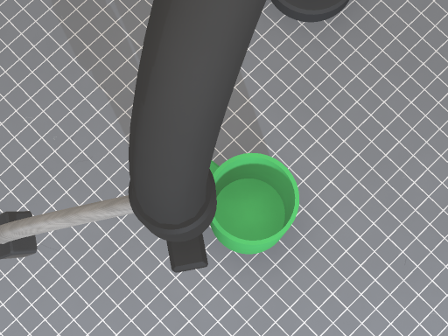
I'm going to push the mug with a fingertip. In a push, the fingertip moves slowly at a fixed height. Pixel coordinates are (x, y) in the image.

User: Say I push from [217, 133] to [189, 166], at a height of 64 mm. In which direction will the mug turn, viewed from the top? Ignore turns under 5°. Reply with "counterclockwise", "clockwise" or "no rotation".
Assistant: counterclockwise
